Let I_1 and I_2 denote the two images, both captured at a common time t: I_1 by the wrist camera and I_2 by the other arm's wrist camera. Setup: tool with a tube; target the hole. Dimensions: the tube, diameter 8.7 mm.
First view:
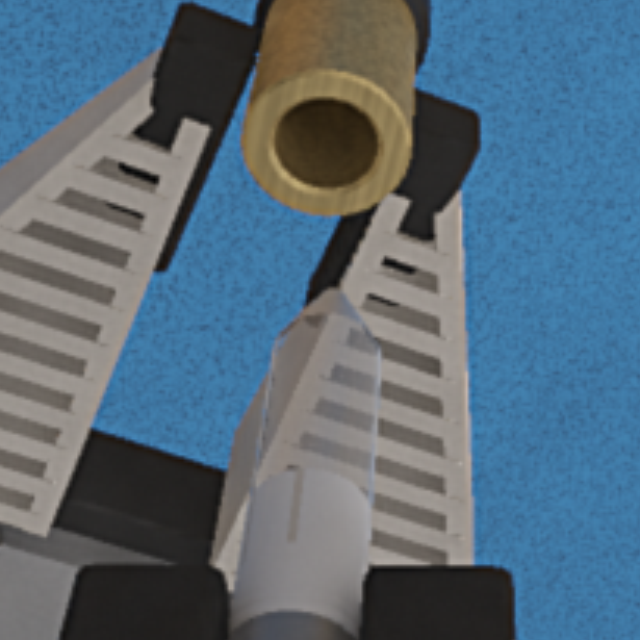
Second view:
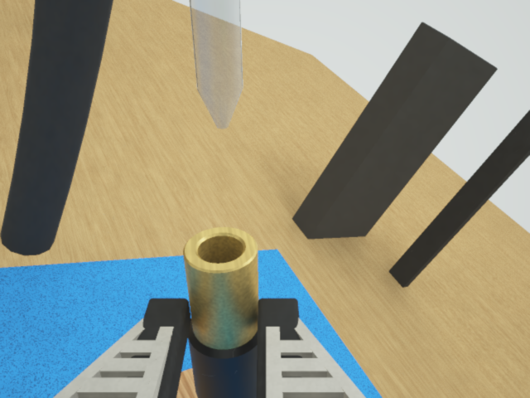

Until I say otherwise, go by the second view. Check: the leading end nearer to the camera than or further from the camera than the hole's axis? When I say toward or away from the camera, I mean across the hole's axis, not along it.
Further
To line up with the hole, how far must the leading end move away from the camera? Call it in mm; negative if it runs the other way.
-2.4
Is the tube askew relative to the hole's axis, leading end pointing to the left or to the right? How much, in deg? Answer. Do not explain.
0°
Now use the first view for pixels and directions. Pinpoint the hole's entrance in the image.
(325, 147)
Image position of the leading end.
(333, 299)
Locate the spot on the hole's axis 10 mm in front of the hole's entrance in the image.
(318, 201)
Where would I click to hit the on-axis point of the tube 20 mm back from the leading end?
(315, 461)
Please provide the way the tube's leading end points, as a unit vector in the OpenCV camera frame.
[0.00, -0.52, 0.85]
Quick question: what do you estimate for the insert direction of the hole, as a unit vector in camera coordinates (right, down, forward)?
[0.00, -0.52, 0.85]
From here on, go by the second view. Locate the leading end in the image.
(222, 126)
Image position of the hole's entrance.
(220, 247)
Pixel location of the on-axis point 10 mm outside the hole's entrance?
(217, 209)
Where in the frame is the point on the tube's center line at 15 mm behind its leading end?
(217, 48)
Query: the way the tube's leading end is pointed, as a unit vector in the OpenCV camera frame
[0.01, 0.86, 0.51]
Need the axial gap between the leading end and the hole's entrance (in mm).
27.8
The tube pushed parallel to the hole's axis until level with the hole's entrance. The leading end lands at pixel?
(229, 240)
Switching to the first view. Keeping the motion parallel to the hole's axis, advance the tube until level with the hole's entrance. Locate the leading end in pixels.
(352, 132)
